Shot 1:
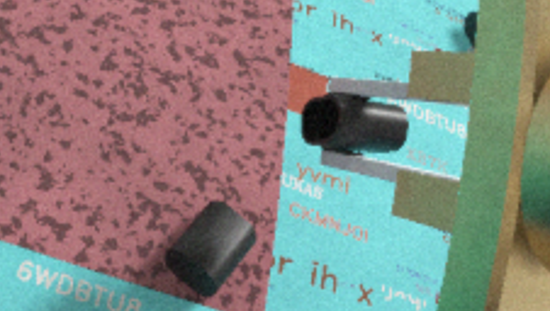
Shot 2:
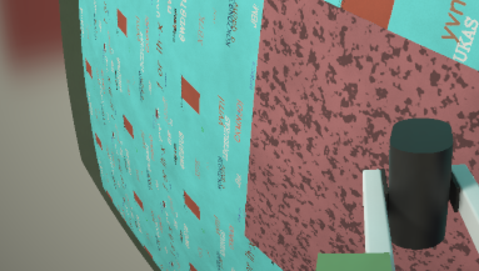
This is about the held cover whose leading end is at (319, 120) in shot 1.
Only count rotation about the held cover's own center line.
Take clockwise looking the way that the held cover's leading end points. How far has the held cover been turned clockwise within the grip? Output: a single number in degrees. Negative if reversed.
9.9

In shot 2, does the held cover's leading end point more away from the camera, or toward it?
Away

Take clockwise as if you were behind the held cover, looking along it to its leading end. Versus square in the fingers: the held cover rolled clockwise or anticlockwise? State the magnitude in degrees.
9.9 degrees clockwise

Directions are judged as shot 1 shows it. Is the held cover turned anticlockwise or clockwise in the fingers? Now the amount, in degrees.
9.9 degrees anticlockwise

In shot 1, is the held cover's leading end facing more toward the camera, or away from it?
Toward

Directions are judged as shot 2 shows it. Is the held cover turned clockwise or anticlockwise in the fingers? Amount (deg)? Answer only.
9.9 degrees clockwise
